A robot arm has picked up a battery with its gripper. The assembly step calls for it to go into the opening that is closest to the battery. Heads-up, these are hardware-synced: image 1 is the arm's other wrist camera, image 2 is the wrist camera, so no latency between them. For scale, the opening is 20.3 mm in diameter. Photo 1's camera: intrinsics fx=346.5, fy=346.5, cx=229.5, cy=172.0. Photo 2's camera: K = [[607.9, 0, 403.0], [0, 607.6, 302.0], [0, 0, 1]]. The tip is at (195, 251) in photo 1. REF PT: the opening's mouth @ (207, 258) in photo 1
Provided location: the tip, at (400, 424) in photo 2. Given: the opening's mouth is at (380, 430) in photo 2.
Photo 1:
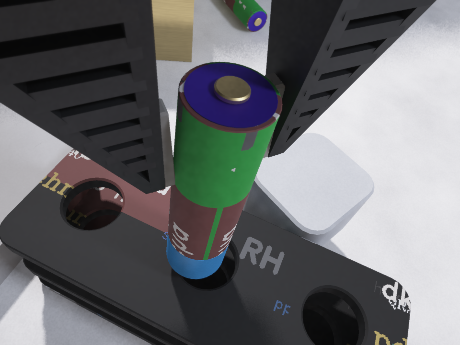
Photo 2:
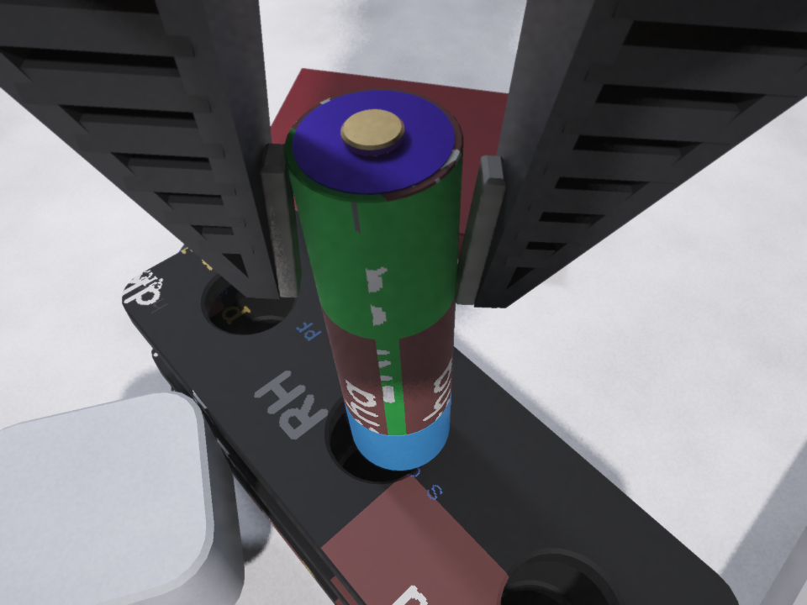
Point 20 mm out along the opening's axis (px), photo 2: (379, 377)
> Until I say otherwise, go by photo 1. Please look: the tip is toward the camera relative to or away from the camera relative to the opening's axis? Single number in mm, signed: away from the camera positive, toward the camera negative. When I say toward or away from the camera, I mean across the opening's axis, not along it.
-0.6
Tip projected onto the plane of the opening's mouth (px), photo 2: (400, 437)
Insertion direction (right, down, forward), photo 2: [-0.02, 0.61, 0.79]
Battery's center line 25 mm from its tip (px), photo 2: (393, 351)
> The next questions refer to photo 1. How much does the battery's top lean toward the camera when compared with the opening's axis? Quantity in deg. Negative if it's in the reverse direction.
-2
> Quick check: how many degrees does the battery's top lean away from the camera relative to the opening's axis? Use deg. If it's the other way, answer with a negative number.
2
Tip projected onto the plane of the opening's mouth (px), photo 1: (194, 257)
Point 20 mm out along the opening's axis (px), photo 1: (212, 231)
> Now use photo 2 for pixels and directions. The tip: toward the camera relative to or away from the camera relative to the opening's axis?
Toward
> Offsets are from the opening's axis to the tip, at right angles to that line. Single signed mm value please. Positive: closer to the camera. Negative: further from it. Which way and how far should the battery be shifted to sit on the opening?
-1.5
